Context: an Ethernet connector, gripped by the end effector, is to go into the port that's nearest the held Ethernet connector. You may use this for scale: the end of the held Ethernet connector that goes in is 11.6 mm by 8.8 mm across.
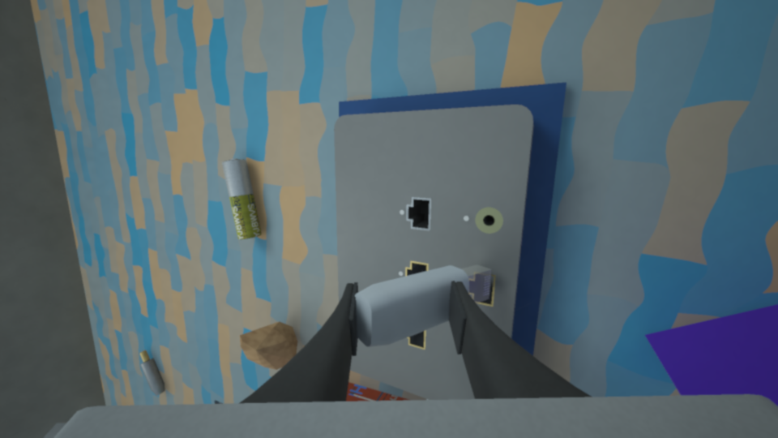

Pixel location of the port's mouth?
(483, 289)
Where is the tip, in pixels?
(483, 281)
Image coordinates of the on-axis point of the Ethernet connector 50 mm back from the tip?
(372, 316)
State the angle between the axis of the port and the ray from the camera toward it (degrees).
25°
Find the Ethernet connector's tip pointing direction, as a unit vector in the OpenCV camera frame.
[0.82, -0.08, 0.57]
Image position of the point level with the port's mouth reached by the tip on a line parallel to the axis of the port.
(485, 277)
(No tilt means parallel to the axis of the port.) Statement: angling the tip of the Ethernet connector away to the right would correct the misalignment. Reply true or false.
false
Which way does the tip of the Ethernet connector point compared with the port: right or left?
Right
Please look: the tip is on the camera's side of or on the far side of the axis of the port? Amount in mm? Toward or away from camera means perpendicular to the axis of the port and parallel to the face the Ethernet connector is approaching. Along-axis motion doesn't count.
camera's side, 4.8 mm
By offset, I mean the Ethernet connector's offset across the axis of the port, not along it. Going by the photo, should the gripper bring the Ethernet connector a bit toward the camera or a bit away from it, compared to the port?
A bit away from the camera, 4.8 mm.
